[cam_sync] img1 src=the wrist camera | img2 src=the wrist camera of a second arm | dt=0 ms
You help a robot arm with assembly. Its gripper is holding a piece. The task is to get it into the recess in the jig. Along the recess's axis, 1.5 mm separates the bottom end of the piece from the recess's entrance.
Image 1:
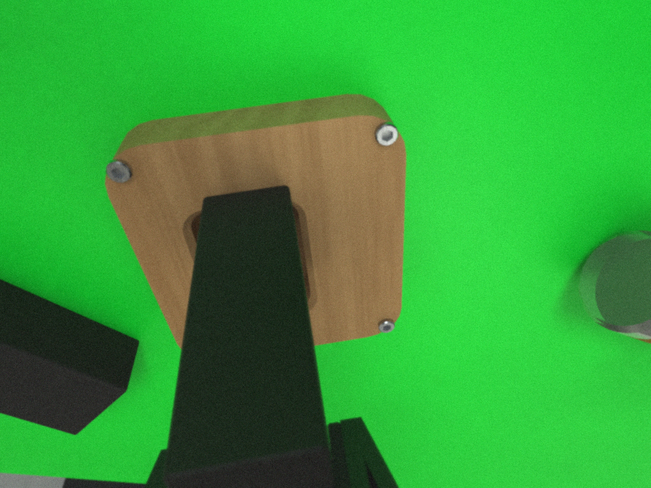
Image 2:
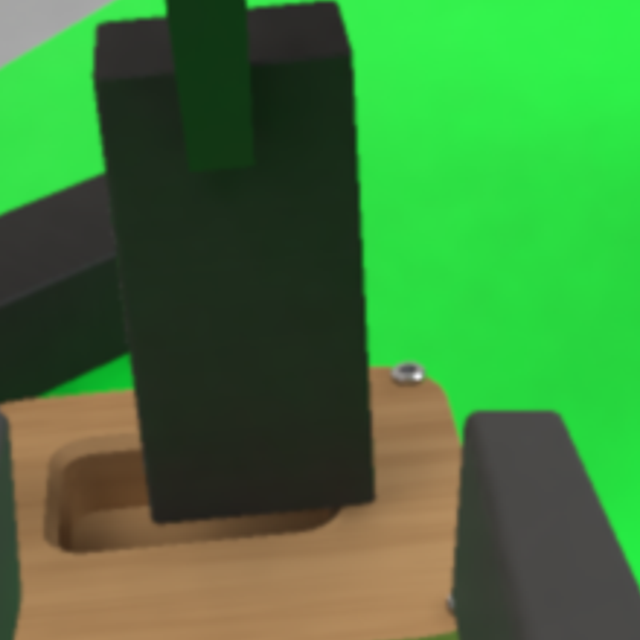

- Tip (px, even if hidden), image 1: [257, 241]
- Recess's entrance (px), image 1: [255, 268]
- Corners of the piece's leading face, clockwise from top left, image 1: [204, 197], [287, 185], [302, 278], [232, 289]
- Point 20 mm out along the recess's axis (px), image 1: [256, 317]
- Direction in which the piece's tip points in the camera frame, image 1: [-0.14, -0.61, 0.78]
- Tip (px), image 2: [259, 476]
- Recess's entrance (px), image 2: [190, 482]
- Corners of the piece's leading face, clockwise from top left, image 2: [153, 450], [358, 430], [373, 504], [154, 525]
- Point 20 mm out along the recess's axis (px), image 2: [177, 371]
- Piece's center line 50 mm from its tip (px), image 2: [232, 178]
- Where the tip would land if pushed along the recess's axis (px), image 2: [260, 484]
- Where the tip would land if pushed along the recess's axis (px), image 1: [257, 238]

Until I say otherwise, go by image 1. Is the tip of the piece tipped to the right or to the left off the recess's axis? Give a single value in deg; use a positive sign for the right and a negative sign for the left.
-1

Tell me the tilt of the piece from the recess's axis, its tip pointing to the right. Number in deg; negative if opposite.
-1

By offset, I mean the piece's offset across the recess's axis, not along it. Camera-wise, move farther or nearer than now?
Farther

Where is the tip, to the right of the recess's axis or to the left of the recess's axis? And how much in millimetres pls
Right, 0.6 mm

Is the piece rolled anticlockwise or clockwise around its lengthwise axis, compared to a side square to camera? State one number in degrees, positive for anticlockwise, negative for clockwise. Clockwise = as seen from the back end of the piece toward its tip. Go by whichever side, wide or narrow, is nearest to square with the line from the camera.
9

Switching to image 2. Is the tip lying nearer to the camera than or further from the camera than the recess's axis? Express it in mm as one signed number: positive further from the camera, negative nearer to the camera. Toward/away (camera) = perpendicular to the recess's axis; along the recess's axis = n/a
-2.7
